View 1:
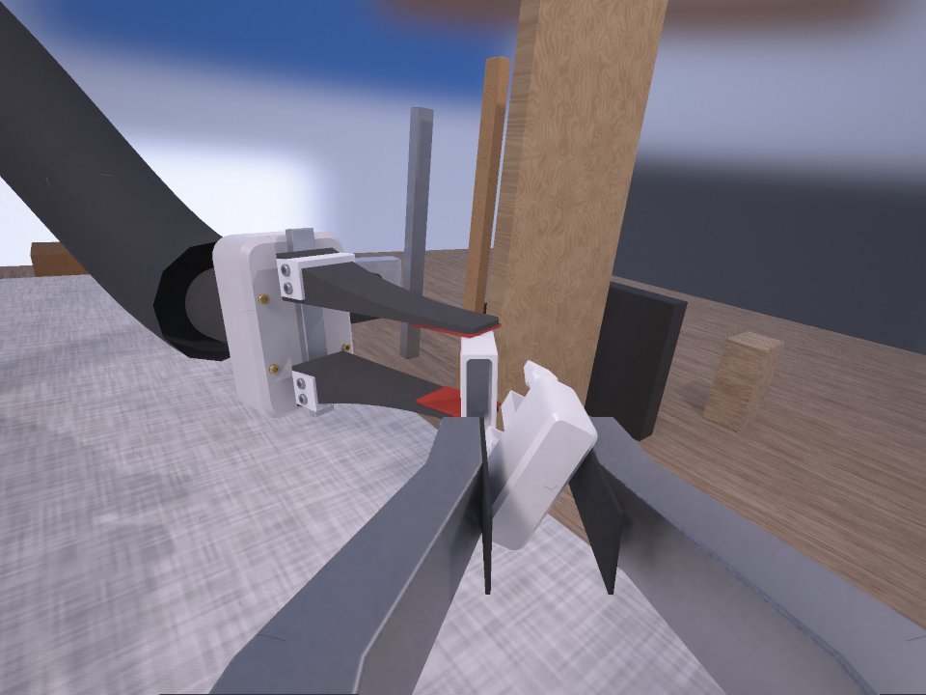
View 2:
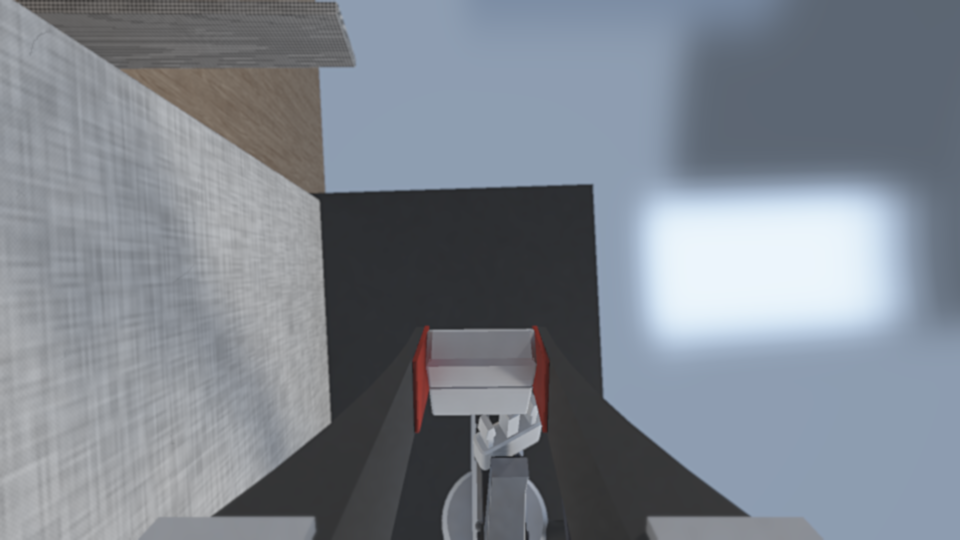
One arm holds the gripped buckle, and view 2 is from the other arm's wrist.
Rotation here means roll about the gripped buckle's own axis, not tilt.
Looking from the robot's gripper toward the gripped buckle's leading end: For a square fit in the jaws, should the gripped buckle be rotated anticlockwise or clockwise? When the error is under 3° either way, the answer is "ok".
Anticlockwise
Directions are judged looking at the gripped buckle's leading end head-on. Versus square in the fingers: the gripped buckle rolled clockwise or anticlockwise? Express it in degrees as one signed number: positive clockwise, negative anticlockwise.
-28
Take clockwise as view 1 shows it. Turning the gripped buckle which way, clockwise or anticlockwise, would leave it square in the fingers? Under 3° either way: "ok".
Anticlockwise
